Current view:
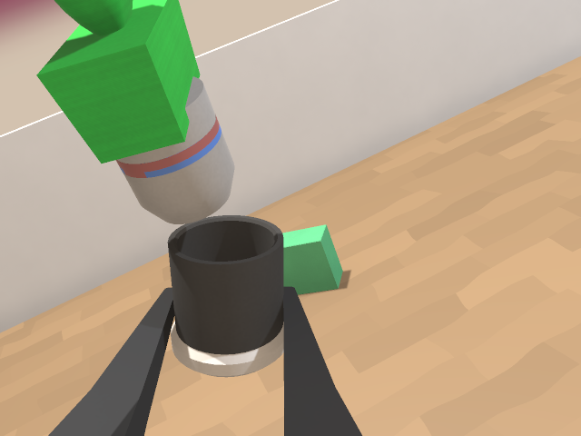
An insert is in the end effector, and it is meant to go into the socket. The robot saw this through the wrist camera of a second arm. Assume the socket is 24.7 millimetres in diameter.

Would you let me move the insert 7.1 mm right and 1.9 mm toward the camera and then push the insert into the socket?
No. Swing the insert's back end 17.1 degrees right and 11.7 degrees away from the camera, pivoting on its leading end. Then make that move, and slide it straight in.
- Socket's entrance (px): (226, 237)
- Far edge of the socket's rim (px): (224, 218)
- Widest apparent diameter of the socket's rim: 98 px
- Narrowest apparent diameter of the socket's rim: 42 px
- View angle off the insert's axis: 59.5 degrees
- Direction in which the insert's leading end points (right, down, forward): [0.25, 0.77, 0.59]
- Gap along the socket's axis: 9.8 mm
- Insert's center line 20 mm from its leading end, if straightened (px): (189, 119)
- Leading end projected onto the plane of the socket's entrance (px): (197, 236)
